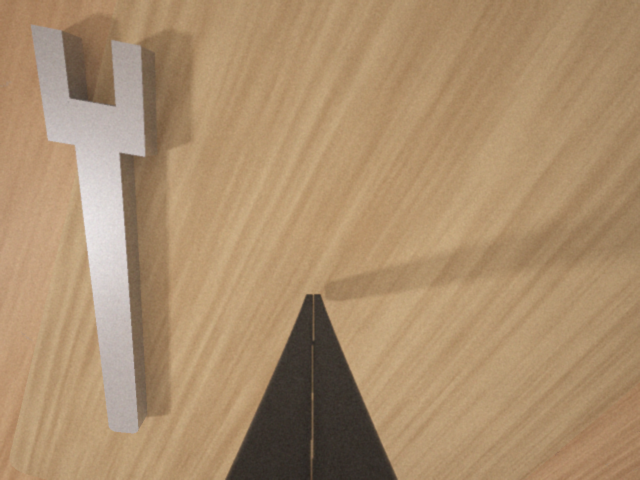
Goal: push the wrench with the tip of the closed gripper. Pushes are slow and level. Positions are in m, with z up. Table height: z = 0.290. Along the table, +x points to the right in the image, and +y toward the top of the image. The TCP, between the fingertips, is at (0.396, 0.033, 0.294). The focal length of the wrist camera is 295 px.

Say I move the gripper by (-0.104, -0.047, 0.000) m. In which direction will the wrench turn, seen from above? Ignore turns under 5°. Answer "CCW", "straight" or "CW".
CW
